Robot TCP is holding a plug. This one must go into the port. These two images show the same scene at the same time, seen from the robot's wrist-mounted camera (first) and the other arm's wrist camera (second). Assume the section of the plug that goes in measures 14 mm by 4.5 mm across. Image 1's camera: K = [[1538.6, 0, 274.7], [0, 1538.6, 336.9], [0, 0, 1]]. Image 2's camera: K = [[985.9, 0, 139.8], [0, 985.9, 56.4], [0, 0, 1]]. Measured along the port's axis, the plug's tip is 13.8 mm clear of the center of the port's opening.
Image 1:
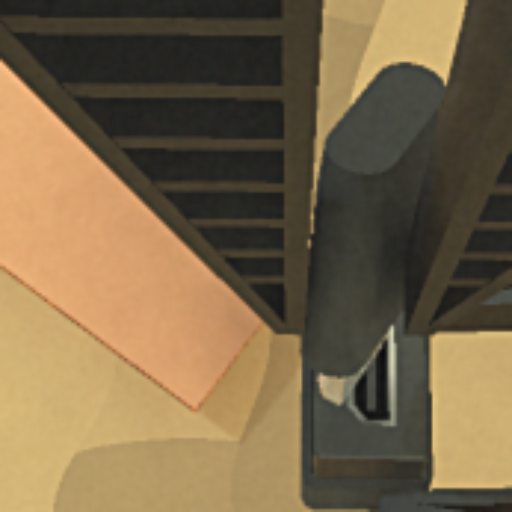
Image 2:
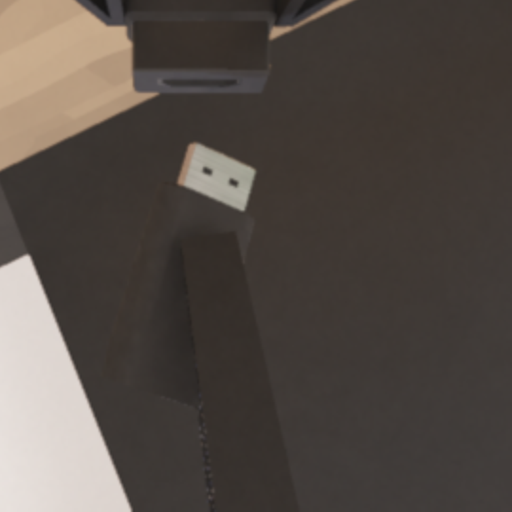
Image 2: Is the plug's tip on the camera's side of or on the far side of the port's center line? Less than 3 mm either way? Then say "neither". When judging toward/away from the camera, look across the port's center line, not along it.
Far side

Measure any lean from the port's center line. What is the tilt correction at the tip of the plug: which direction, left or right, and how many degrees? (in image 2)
Left, 17°

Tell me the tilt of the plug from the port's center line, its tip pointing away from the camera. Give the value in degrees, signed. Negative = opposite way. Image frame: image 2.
4

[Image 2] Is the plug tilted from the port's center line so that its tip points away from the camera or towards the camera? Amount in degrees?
4° away

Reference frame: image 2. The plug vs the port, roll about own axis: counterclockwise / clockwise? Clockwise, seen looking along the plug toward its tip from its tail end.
Clockwise
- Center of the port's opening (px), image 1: [371, 371]
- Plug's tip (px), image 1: [350, 364]
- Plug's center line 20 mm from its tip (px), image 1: [364, 266]
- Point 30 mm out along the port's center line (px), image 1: [385, 288]
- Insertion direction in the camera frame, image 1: [0.00, 0.37, 0.93]
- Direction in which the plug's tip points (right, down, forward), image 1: [-0.05, 0.62, 0.78]
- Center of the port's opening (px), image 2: [199, 83]
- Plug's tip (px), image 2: [220, 156]
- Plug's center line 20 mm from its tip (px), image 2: [191, 256]
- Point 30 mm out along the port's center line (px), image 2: [200, 239]
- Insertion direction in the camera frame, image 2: [0.01, -0.96, 0.28]
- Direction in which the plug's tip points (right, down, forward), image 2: [0.30, -0.90, 0.31]
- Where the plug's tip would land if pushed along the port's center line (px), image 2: [219, 87]
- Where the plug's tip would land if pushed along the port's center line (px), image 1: [345, 398]

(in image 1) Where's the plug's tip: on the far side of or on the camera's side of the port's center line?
Camera's side

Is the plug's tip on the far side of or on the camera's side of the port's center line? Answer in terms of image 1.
Camera's side

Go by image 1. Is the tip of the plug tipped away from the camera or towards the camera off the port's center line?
Towards

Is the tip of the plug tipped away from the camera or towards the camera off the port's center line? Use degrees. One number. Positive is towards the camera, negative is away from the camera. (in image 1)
17
